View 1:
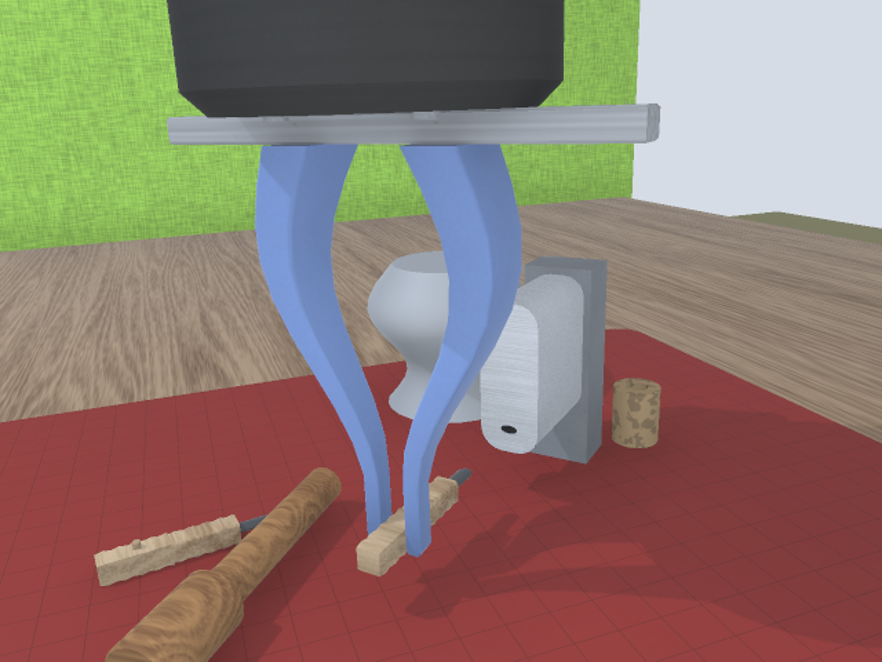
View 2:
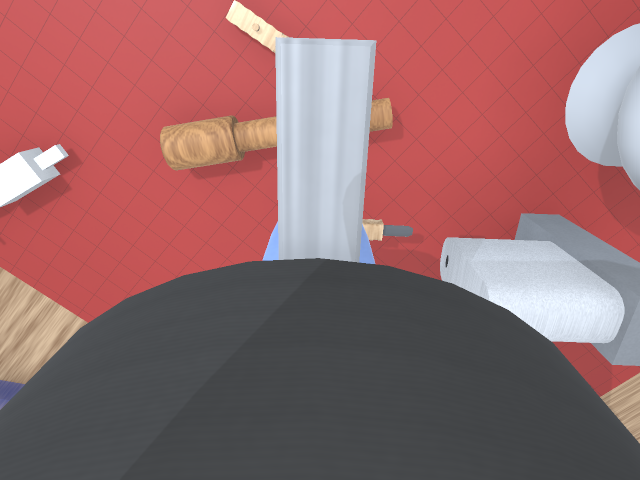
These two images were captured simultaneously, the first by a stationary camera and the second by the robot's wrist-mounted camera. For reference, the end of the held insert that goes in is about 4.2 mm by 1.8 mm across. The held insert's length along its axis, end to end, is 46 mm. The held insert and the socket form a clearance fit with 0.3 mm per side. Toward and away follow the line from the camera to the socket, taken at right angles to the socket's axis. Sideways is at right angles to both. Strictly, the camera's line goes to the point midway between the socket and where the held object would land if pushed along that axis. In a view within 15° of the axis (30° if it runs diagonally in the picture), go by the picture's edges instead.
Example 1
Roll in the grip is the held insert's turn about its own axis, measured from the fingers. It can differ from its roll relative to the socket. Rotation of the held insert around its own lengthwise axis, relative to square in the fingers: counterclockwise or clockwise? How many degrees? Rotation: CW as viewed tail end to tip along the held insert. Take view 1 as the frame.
0°

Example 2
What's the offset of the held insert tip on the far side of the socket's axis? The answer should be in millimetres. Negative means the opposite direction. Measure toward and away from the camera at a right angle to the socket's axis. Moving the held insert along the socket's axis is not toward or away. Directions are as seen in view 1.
11.4

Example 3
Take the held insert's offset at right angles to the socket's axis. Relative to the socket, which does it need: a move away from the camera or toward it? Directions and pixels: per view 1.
toward

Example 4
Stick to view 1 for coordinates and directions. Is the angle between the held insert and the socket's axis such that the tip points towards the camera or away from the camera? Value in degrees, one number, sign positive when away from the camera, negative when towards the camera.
-1

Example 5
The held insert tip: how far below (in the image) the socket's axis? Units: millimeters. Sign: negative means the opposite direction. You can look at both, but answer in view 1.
0.4
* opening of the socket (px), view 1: (509,429)
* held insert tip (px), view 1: (467,470)
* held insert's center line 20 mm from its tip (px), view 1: (429,505)
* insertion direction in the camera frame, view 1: [0.49, -0.28, 0.83]
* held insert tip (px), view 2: (412,231)
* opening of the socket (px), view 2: (446,261)
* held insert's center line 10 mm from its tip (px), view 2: (385,230)
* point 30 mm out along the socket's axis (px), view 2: (361,258)
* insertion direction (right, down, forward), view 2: [1.00, 0.04, 0.00]
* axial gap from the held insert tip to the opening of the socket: 11.3 mm
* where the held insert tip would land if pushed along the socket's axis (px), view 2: (443,232)
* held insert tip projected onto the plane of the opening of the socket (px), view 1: (485,453)
